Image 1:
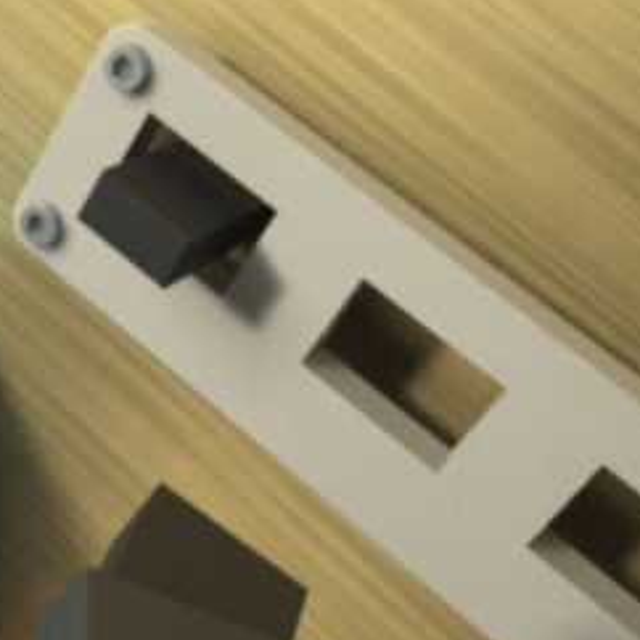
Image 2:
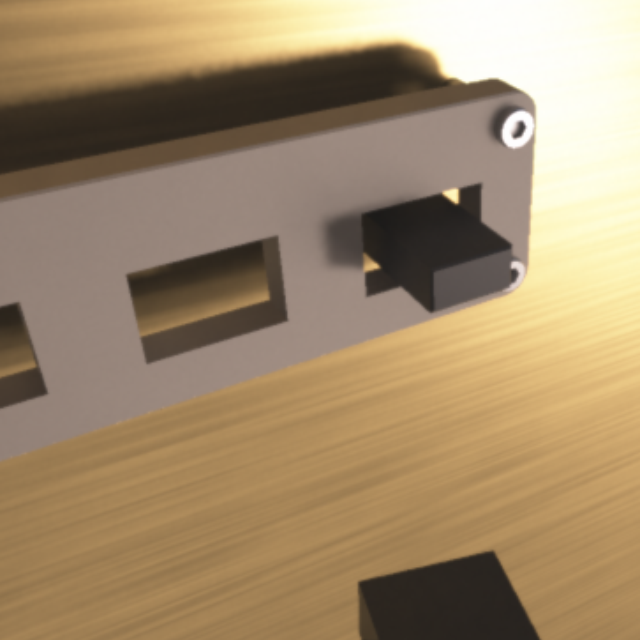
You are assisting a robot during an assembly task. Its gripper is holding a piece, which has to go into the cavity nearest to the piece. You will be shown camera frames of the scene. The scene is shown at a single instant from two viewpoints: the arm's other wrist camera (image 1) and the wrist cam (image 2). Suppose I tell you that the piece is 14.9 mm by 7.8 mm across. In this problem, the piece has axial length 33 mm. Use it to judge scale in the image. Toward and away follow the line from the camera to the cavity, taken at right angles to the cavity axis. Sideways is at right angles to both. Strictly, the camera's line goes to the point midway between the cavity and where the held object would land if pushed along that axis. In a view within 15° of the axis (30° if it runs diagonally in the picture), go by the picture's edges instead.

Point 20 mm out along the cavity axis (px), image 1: (348, 434)
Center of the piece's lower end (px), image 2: (425, 588)
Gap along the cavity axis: 59.9 mm
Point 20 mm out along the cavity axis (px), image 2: (264, 367)
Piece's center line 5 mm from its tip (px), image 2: (440, 623)
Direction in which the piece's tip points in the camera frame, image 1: [0.31, -0.37, 0.88]
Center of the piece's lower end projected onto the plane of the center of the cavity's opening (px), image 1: (412, 341)
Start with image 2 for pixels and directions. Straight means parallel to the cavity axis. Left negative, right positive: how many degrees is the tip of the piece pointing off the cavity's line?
10.8°
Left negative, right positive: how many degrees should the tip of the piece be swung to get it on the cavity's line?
-10.8°
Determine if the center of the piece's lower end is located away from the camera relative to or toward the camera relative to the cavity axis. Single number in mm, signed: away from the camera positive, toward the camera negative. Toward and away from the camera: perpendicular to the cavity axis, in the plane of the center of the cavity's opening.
5.0
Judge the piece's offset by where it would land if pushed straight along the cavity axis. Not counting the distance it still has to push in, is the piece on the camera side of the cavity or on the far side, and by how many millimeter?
On the far side, 5.0 mm.
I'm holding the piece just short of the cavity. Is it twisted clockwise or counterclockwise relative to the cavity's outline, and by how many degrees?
Clockwise, 3.0 degrees.
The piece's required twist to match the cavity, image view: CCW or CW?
CCW
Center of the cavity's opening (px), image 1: (400, 376)
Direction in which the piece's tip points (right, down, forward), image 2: [-0.35, -0.53, 0.77]
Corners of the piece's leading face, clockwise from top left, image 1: (164, 484), (302, 586), (256, 634), (123, 536)
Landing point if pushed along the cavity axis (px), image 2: (225, 324)
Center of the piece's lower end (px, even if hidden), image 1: (211, 560)
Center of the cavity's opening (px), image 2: (212, 299)
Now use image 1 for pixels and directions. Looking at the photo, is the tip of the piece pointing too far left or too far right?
It's pointing too far left.
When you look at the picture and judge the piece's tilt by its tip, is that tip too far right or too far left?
The tip is too far left.
